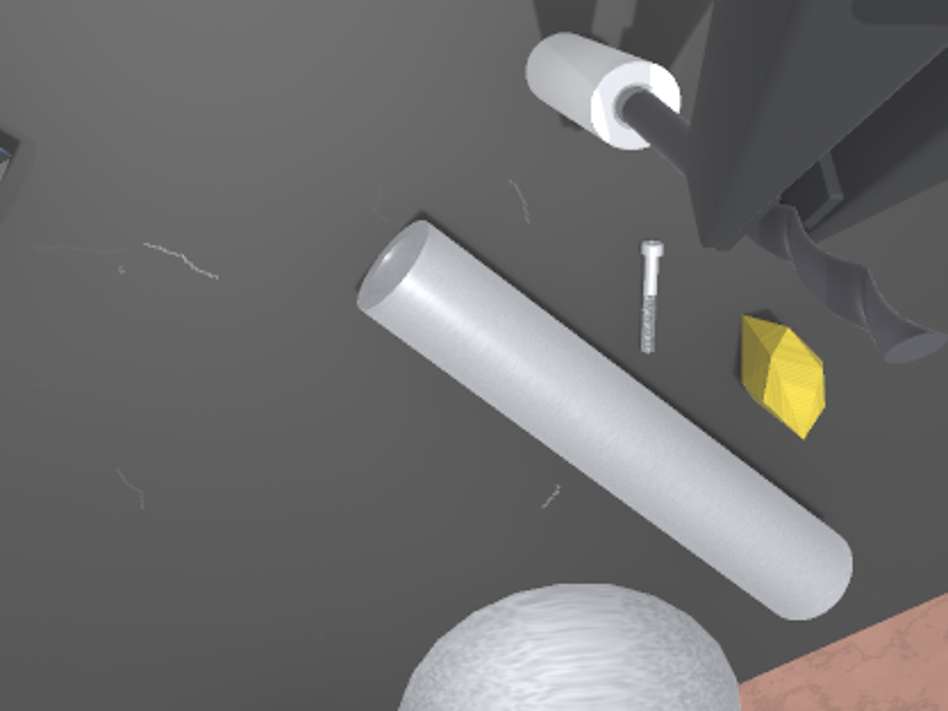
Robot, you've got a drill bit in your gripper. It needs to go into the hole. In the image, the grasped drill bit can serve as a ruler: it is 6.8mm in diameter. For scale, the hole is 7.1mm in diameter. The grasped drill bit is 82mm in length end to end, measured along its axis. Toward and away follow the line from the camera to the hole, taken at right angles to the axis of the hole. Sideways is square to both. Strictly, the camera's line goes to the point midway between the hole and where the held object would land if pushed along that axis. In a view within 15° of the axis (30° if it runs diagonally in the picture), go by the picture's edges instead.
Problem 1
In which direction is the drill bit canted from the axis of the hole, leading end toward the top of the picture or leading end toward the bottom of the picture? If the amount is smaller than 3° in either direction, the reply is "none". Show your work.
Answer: Leading end at (639, 108)
50 mm back along its center line: (774, 224)
If it were straight, that would be at (774, 175)
The difference has a component of 44.3 px toward the bottom of the picture
At about 7.71 px/mm, that's 44.3 / 7.71 = 5.7 mm
Its rear end leans asin(5.7 / 50) = 7° that way, so its leading end points toward the top of the picture
Answer: up

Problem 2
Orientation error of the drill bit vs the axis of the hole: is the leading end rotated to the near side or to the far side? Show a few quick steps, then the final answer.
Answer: Leading end at (639, 108)
50 mm back along its center line: (774, 224)
If it were straight, that would be at (774, 175)
The difference has a component of 28.5 px to the far side
At about 7.01 px/mm, that's 28.5 / 7.01 = 4.1 mm
Its rear end leans asin(4.1 / 50) = 5° that way, so its leading end points to the near side
Answer: near side
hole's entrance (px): (636, 106)
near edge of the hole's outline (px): (619, 98)
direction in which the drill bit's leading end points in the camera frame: [-0.02, -0.41, 0.91]
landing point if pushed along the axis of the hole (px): (636, 106)
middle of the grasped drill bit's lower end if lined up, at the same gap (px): (639, 108)
